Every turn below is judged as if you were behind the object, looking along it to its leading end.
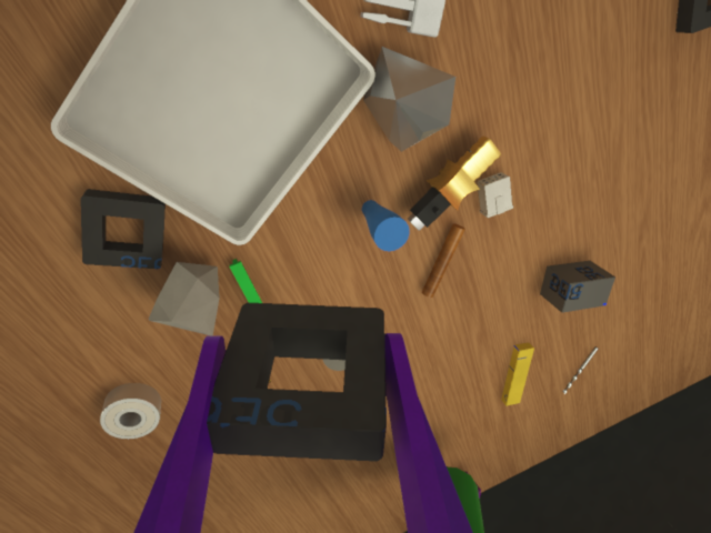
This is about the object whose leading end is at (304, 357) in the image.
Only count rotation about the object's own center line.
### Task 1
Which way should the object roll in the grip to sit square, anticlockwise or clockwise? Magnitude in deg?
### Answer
Clockwise, 7°

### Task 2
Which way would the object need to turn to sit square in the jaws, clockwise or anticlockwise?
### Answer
Clockwise
